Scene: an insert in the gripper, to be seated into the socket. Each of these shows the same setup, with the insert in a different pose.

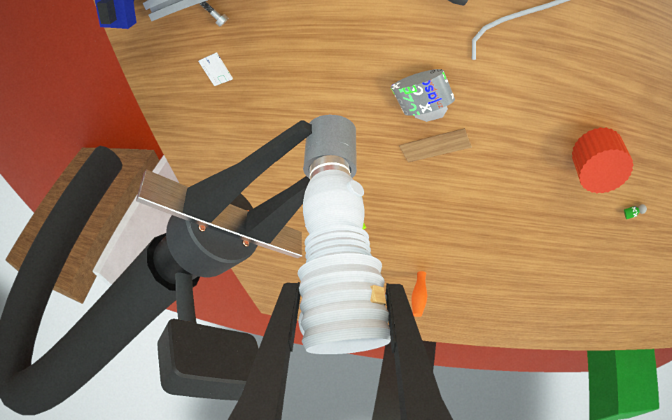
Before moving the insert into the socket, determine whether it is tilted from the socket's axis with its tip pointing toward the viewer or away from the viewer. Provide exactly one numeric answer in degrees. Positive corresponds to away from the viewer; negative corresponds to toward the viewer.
+5

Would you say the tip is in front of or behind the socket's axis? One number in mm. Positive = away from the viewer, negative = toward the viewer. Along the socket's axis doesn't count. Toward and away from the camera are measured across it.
-8

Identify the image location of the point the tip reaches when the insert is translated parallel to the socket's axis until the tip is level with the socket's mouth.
(329, 161)

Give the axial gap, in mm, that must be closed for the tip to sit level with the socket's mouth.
4 mm

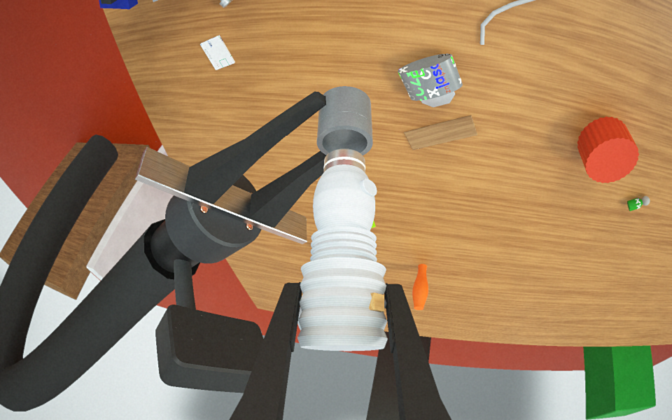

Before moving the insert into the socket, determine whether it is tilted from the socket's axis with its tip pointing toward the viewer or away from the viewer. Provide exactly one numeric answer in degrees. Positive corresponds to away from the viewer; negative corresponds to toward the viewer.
0

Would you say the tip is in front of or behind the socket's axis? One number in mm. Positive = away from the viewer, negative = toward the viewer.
0

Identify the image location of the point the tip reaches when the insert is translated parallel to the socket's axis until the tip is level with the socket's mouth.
(344, 143)

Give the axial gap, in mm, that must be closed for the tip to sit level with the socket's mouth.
9 mm

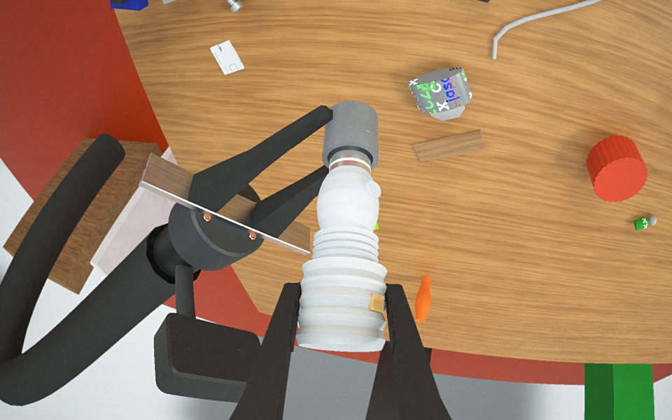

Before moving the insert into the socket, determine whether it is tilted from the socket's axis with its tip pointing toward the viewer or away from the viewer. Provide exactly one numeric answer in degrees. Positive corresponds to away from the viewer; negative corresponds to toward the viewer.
0

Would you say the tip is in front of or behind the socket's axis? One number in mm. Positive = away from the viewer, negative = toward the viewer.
-1

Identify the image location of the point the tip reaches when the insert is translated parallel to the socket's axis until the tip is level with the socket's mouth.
(350, 158)

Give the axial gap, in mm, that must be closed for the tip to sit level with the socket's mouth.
2 mm

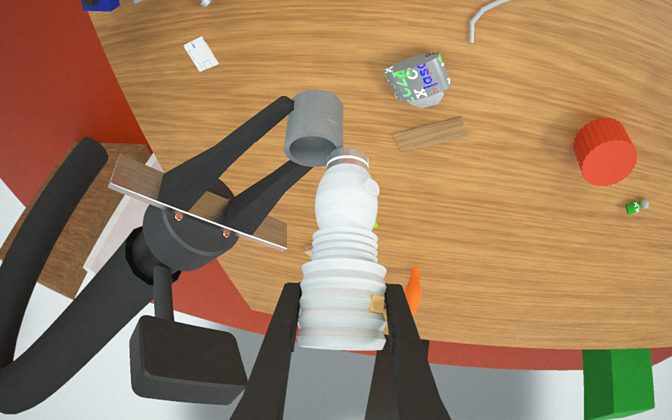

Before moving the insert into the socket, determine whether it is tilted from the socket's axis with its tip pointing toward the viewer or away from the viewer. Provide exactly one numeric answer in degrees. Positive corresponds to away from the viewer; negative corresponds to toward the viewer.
-1

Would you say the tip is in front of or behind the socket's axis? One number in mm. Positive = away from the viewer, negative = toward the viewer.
+4

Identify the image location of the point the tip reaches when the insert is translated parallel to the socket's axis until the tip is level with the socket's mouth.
(347, 157)

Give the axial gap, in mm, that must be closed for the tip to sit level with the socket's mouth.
0 mm
